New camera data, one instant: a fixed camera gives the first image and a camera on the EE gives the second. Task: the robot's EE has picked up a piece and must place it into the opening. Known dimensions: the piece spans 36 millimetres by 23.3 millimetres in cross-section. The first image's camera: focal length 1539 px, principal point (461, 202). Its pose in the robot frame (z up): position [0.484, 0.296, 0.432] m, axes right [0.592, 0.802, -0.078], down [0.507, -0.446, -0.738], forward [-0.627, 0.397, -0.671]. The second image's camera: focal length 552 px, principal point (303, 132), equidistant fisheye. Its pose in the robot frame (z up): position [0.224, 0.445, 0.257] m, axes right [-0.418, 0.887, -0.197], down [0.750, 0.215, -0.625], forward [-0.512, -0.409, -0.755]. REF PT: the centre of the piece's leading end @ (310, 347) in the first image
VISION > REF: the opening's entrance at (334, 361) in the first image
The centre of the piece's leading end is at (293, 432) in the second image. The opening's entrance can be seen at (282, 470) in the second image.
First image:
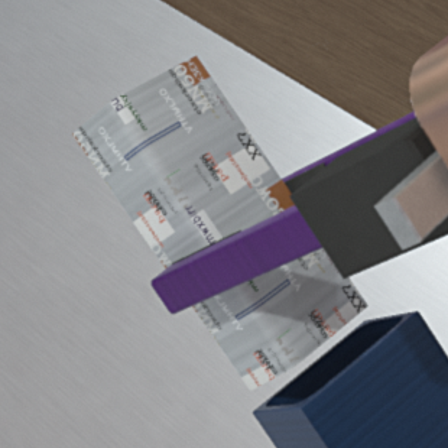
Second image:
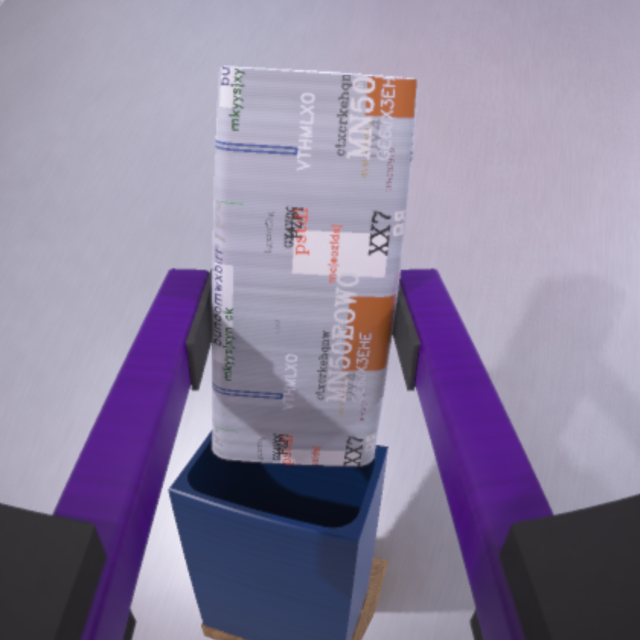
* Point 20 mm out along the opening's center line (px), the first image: (293, 299)
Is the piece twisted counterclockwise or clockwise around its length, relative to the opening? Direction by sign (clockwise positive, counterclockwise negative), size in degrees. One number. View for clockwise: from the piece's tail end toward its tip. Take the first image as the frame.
-18
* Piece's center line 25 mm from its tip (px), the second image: (300, 342)
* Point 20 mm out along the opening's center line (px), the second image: (280, 408)
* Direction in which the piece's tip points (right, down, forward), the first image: [0.56, 0.83, 0.07]
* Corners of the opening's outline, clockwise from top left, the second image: (227, 416), (379, 449), (352, 533), (178, 485)
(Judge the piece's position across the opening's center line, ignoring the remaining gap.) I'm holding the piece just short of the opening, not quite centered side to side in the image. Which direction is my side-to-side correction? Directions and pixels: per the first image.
Rightward.
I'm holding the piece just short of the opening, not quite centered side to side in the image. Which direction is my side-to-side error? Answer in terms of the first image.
Leftward.
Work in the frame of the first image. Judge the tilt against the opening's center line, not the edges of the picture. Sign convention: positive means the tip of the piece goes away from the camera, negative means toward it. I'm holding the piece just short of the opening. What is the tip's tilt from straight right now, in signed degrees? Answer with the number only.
-6
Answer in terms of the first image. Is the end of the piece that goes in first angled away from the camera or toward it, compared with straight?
toward
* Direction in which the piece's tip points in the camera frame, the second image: [-0.06, 0.99, 0.12]
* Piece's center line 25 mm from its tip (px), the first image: (257, 271)
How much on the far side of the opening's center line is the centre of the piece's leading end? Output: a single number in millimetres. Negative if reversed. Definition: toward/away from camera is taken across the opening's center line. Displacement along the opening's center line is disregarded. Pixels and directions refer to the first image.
7.5
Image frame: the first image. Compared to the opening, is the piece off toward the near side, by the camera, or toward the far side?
Toward the far side, 7.5 mm.
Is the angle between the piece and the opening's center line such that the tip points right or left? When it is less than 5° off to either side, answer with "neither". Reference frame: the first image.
neither
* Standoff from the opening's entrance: 5.2 mm
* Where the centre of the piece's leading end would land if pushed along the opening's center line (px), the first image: (320, 363)
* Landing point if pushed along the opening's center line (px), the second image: (294, 447)
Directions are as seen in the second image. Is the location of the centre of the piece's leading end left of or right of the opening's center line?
Right
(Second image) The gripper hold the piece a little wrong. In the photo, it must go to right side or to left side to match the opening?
Left side
